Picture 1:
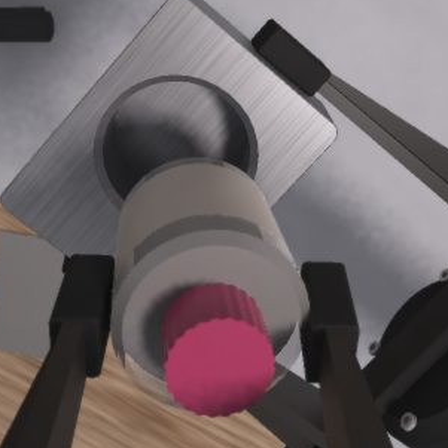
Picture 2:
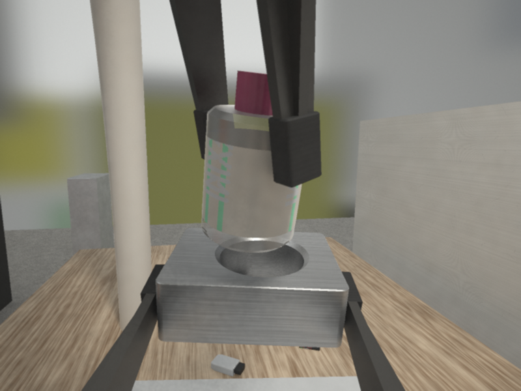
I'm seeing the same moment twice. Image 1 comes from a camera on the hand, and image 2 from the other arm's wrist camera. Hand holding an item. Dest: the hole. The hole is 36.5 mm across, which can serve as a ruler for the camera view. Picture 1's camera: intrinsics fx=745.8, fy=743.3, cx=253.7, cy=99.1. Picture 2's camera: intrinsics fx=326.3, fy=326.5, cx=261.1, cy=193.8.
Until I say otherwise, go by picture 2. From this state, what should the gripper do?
Swing the item's rear end 4° left and 5° farther from the camera, pivoting on its leading end. Move the item 6.4 mm right and 12.1 mm farther from the camera. Then slide it straight in.
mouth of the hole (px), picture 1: (176, 155)
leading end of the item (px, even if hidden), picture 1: (194, 226)
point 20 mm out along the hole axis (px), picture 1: (170, 182)
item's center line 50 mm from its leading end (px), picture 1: (215, 344)
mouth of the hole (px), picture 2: (262, 253)
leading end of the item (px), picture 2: (247, 231)
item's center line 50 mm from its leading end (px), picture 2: (262, 96)
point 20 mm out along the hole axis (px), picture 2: (264, 209)
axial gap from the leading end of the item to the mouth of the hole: 14.6 mm
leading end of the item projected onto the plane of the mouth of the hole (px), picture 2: (246, 265)
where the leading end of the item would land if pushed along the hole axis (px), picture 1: (196, 204)
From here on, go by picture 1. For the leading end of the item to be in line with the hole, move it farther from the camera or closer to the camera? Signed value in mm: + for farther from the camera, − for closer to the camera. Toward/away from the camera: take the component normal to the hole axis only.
-11.8
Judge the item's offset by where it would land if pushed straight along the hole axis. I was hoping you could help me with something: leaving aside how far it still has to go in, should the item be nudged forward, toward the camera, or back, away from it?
forward
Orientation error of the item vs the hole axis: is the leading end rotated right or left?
left
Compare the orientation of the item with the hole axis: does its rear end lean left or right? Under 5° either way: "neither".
right
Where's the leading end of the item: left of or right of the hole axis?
right
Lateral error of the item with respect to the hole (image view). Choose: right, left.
Right
